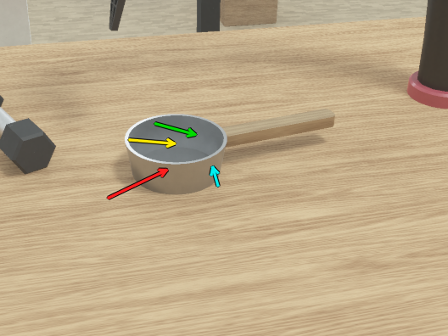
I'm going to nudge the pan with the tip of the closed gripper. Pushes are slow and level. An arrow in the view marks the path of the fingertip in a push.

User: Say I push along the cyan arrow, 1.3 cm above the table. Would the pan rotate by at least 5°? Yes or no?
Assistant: Yes
